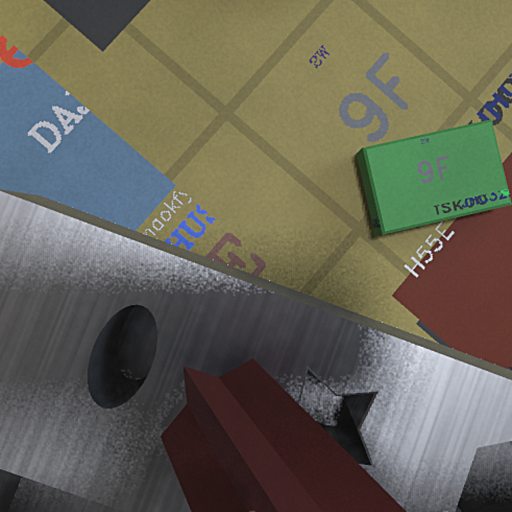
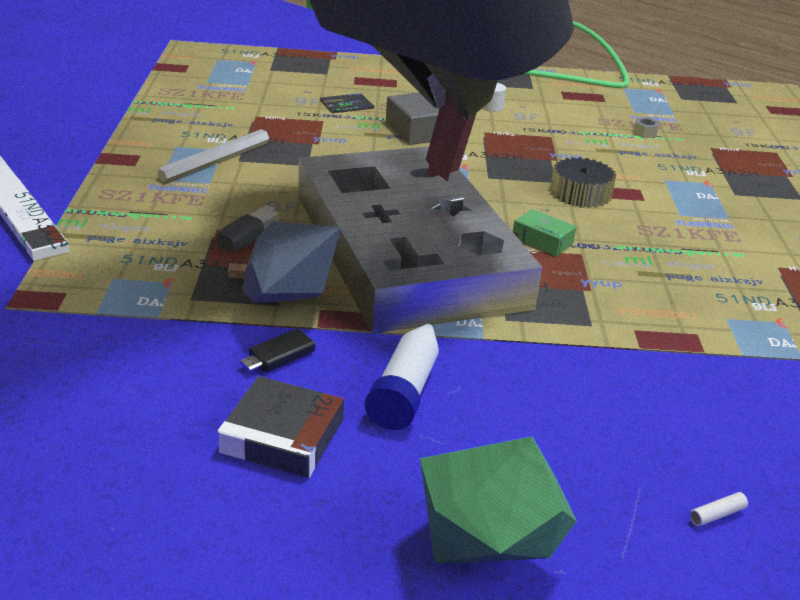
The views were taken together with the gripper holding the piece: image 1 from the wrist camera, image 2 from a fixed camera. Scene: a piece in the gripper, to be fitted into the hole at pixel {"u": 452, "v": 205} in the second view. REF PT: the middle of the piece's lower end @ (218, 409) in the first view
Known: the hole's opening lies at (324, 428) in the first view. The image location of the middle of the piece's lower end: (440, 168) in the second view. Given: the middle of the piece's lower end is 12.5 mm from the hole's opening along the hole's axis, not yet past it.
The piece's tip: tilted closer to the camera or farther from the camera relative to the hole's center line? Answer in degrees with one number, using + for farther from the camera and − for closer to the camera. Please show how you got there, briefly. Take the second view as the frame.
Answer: If it were straight, the piece would be seen about 64° from end-on
It's seen about 47° from end-on
Its tail end leans 64 - 47 = 17° closer to the camera, so its tip points farther from the camera
Final answer: 17
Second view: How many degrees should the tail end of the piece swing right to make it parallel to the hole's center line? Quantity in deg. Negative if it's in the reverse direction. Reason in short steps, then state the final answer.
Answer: Tip at (440, 168)
30 mm back along its center line: (452, 127)
If it were straight, that would be at (445, 117)
The difference has a component of 7.9 px right
At about 1.91 px/mm, that's 7.9 / 1.91 = 4.1 mm
Its tail end leans asin(4.1 / 30) = 8° that way, so its tip points left
Final answer: -8
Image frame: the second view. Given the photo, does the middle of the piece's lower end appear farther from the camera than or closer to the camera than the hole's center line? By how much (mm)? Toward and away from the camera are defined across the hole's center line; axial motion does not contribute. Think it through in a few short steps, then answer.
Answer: The second view: tip at (440, 168), hole at (452, 205)
The first view: tip at (218, 409), hole at (324, 428)
Let g be the gap along the axis, d the offset away from the second view's camera, and s the offset to the right in the second view
s ≈ -8.2 mm
In the second view it looks 19.6 mm out along the axis: 0.88 g + 0.47 d = 19.6
In the first view it looks -7.9 mm out along the axis: 0.29 g - 0.83 d - 0.48 s = -7.9
Solving: g = 12.4 mm, d = 18.6 mm
Final answer: Farther, 18.6 mm
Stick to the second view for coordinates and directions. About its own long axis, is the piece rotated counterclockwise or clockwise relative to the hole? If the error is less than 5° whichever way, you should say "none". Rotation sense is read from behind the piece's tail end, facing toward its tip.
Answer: Counterclockwise
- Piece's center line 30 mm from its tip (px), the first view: (275, 494)
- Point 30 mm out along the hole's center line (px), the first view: (341, 489)
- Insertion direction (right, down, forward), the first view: [-0.08, 0.05, 1.00]
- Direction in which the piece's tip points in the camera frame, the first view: [-0.39, -0.07, 0.92]
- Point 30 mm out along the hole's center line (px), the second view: (457, 155)
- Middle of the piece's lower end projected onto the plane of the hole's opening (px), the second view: (438, 188)
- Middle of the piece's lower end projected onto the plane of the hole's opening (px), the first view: (223, 392)
